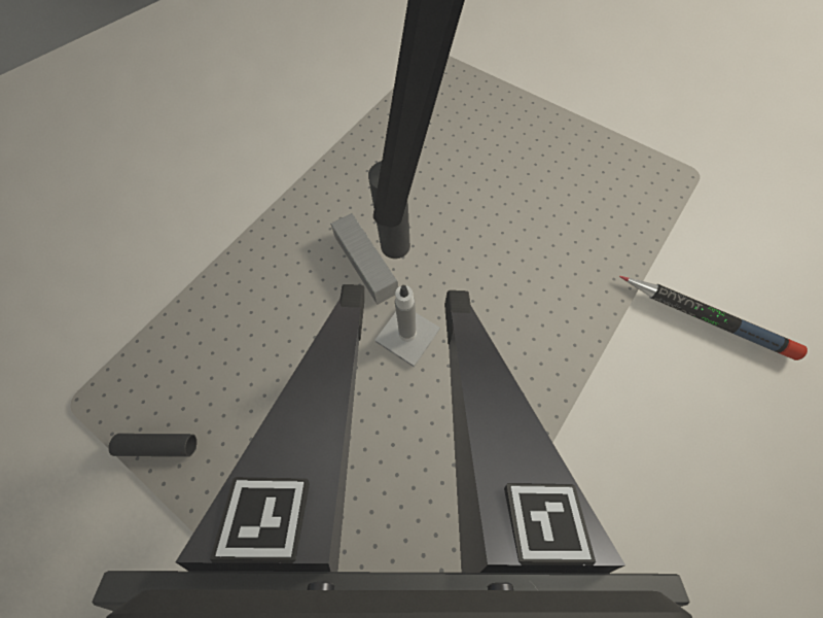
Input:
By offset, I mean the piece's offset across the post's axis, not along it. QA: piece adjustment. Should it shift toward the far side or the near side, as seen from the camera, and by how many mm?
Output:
Near side, 3.5 mm

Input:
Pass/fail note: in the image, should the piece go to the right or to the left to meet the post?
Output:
To the right

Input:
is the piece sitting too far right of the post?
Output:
no
